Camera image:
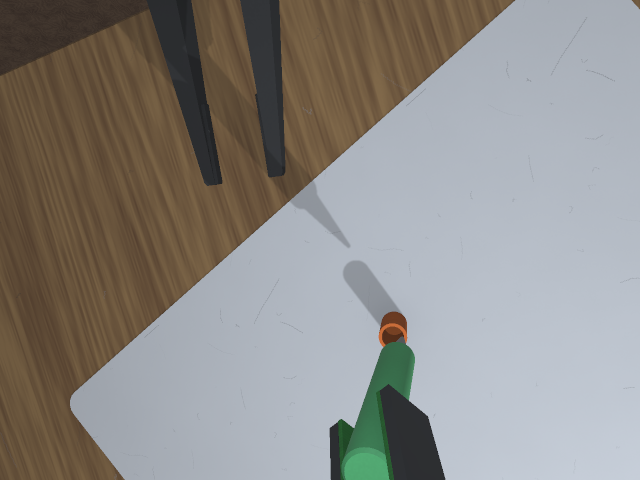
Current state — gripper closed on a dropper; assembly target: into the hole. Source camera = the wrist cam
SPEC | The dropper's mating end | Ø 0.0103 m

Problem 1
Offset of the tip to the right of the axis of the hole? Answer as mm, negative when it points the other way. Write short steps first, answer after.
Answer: Tip at [402, 338], hole at [392, 337]
Gap along the axis ≈ 10.4 mm
Pushed straight in, it lands at [402, 332]
Its miss has a component of 9.3 px right
Scale that way ≈ 2.03 px/mm
Offset = 9.3 / 2.03 = 4.6 mm
Answer: 4.6
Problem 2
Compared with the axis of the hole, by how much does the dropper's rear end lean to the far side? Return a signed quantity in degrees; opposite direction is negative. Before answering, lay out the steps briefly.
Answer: If it were straight, the dropper would be seen about 17° from end-on
It's seen about 21° from end-on
Its rear end leans 21 - 17 = 4° to the far side, so its tip points to the near side
Answer: 4
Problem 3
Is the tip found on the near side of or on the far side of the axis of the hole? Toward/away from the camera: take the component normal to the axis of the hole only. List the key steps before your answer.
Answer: Tip at [402, 338], hole at [392, 337]
Gap along the axis ≈ 10.4 mm
Pushed straight in, it lands at [402, 332]
Its miss has a component of 5.6 px to the near side
Scale that way ≈ 1.95 px/mm
Offset = 5.6 / 1.95 = 2.9 mm
Answer: Near side
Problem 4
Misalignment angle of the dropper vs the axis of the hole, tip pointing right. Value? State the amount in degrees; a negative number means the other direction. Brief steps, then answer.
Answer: Tip at [402, 338]
50 mm back along its center line: [390, 386]
If it were straight, that would be at [401, 378]
The difference has a component of 10.2 px left
At about 2.72 px/mm, that's 10.2 / 2.72 = 3.7 mm
Its rear end leans asin(3.7 / 50) = 4° that way, so its tip points right
Answer: 4
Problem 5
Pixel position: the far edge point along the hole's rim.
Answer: [392, 347]
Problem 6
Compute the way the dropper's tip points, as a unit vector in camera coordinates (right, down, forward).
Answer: [0.26, -0.15, 0.95]
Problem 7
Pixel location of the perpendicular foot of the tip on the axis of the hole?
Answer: [392, 343]
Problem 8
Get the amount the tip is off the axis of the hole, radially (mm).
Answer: 5.4 mm
